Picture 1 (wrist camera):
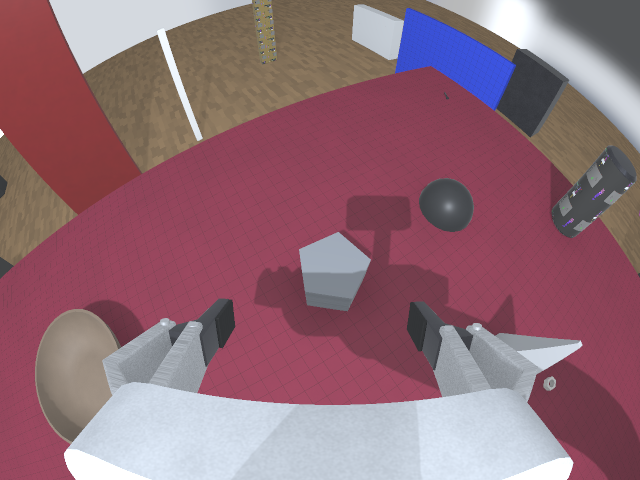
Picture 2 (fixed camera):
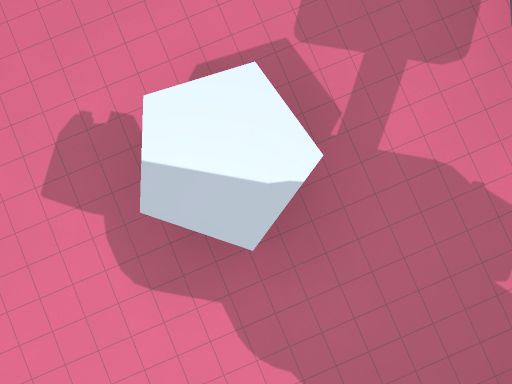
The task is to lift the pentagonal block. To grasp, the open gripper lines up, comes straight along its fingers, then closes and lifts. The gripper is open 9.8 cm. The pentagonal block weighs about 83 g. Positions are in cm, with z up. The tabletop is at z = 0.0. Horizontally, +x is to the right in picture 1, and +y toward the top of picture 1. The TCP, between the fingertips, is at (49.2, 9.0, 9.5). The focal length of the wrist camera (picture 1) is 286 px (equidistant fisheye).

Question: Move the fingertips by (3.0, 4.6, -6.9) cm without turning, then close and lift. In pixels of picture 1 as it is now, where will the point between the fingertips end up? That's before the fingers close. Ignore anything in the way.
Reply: (357, 281)

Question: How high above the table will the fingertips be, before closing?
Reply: 2.6 cm

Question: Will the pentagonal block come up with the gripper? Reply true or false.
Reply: true

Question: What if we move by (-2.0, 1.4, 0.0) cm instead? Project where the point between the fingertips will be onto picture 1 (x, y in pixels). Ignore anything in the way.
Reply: (284, 293)

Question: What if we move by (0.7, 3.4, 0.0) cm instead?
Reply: (333, 260)
